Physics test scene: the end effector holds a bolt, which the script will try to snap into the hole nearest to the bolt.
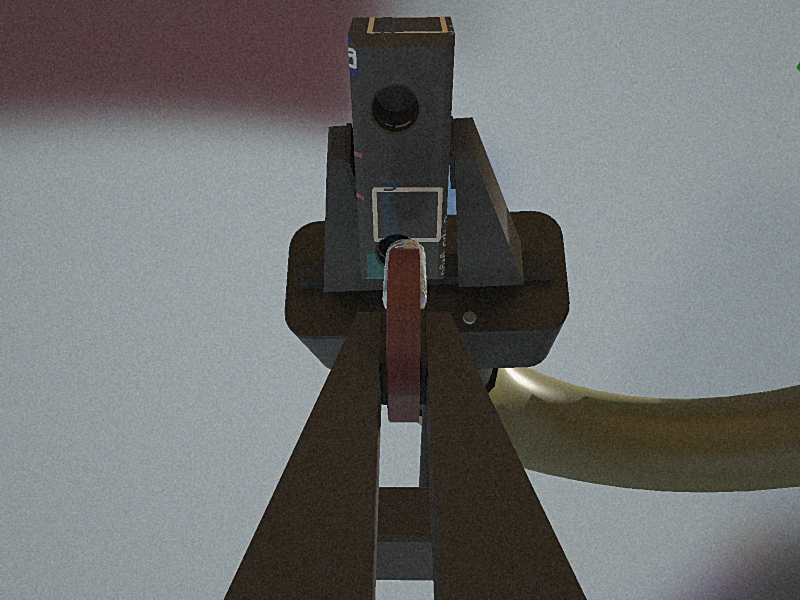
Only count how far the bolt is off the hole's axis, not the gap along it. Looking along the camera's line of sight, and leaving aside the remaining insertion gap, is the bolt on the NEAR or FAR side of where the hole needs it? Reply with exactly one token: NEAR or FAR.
NEAR

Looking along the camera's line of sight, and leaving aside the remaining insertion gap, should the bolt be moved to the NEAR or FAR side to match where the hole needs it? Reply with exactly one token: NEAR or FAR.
FAR

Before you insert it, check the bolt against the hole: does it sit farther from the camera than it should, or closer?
Closer

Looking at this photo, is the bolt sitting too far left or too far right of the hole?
It's sitting too far right.

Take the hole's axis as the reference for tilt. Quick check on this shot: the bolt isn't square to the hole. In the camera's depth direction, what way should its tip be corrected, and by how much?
Toward the camera, 2°

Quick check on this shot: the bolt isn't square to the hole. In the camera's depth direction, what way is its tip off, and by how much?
Away from the camera, 2°
